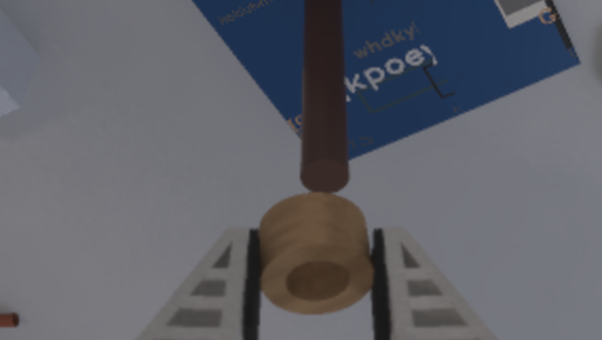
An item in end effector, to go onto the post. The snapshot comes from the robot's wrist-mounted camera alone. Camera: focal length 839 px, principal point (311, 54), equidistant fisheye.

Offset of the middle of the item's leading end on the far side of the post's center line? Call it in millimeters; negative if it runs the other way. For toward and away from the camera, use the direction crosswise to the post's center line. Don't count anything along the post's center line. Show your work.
Leading end at (312, 228), post at (324, 177)
Gap along the axis ≈ 17.1 mm
Pushed straight on, it lands at (312, 156)
Its miss has a component of 20.4 px toward the camera
Scale that way ≈ 3.91 px/mm
Offset = 20.4 / 3.91 = 5.2 mm
=> -5.2

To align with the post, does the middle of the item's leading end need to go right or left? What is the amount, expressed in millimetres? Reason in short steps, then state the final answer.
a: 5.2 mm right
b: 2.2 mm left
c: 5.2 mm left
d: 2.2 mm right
Leading end at (312, 228), post at (324, 177)
Gap along the axis ≈ 17.1 mm
Pushed straight on, it lands at (312, 156)
Its miss has a component of 11.9 px left
Scale that way ≈ 5.52 px/mm
Offset = 11.9 / 5.52 = 2.2 mm
=> d
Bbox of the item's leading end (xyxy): [258, 191, 365, 263]
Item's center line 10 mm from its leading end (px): (317, 275)
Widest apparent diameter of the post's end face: 49 px
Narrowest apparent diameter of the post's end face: 34 px
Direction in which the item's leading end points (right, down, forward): [-0.07, -0.59, 0.81]
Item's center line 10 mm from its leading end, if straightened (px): (312, 276)
